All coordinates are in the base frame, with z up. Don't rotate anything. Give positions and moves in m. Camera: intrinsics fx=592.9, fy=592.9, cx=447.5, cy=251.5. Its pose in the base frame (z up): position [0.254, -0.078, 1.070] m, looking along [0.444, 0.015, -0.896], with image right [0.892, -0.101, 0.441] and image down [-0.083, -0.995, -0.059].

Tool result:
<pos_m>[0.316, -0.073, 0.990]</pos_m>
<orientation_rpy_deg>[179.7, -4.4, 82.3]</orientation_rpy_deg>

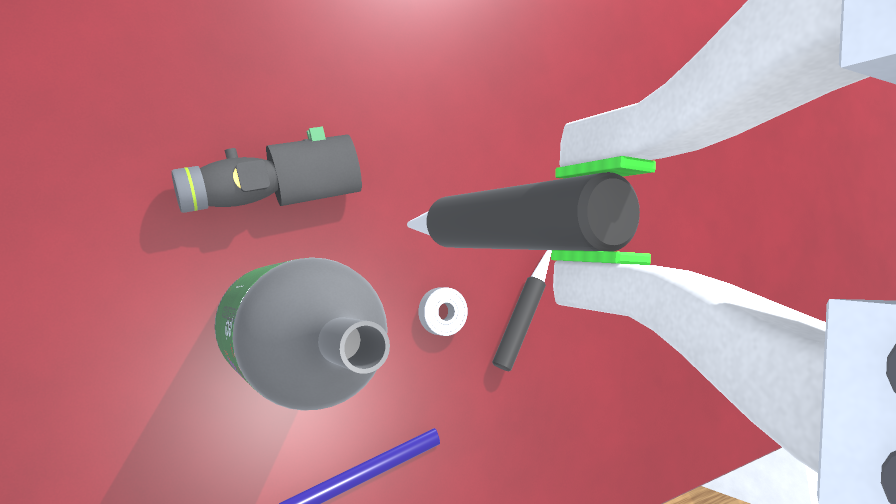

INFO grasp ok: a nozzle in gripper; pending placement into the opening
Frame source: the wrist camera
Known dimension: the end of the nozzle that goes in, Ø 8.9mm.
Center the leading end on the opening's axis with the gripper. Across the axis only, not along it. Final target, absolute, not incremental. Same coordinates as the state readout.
[0.305, -0.106, 0.990]
